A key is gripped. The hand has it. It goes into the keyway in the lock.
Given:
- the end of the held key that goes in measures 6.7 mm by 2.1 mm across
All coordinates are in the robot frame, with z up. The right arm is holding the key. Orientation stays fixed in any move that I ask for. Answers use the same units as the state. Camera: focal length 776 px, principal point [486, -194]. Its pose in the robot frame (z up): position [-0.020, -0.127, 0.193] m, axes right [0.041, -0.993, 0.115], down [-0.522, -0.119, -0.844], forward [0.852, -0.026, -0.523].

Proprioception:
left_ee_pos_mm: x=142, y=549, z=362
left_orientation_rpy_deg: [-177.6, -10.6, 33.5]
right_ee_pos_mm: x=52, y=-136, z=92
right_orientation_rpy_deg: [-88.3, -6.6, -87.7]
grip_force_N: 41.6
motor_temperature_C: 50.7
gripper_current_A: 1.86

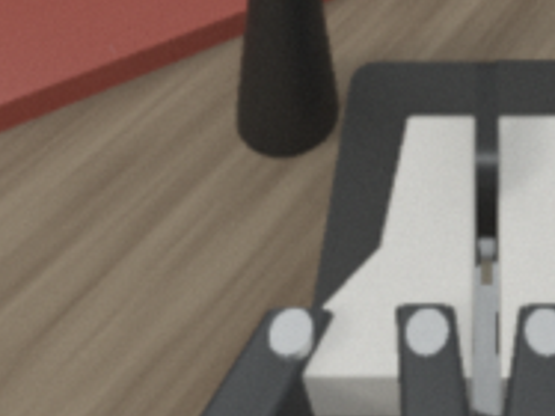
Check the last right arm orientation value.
[-88.3, -6.6, -87.7]
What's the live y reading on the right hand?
-136 mm
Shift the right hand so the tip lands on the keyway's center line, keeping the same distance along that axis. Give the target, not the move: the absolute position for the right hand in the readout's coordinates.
x=53, y=-139, z=92
